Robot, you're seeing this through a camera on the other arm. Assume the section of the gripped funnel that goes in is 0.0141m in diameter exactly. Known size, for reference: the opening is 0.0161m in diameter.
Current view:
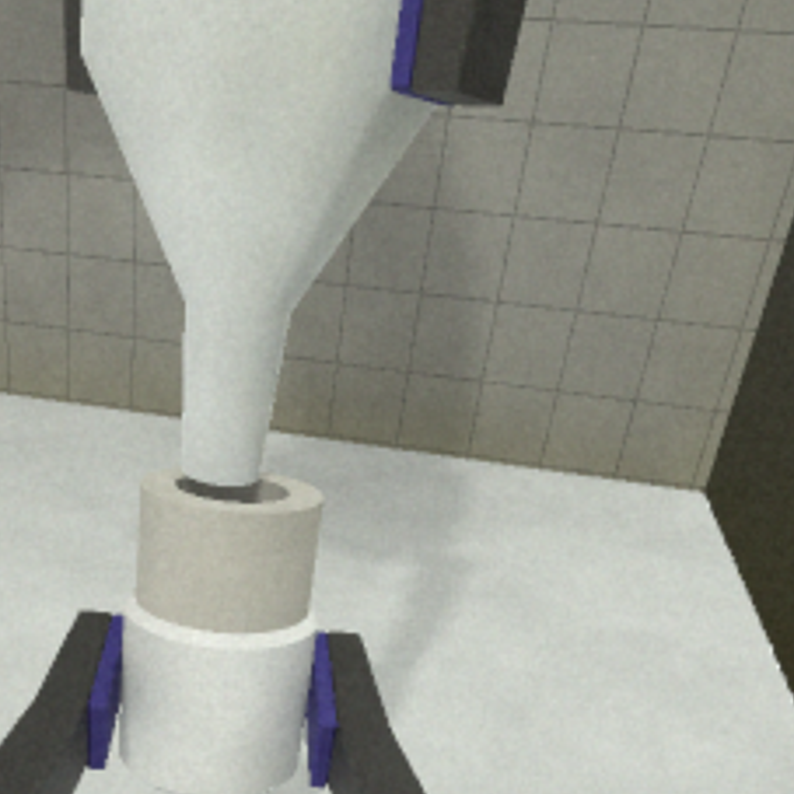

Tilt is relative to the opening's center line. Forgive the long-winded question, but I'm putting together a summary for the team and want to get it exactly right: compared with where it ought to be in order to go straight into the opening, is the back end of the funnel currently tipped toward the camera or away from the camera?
Toward
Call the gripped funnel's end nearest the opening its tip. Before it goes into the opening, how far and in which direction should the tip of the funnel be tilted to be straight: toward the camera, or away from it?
5° toward the camera
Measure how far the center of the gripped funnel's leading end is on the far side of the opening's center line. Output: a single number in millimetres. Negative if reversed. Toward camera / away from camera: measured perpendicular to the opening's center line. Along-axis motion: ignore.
6
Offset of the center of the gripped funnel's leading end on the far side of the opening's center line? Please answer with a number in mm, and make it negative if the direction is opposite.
6
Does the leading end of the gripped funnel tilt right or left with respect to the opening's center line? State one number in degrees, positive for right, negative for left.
-1
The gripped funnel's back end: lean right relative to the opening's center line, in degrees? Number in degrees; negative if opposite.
1
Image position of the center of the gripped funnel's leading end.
(220,473)
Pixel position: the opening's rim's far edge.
(233,474)
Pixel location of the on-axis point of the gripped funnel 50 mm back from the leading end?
(264,58)
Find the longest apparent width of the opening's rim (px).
114 px
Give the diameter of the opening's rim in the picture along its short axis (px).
27 px
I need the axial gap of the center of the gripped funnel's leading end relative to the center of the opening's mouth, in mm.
1 mm
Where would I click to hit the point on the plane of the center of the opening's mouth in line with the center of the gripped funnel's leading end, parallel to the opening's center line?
(219,477)
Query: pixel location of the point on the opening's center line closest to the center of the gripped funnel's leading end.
(232,483)
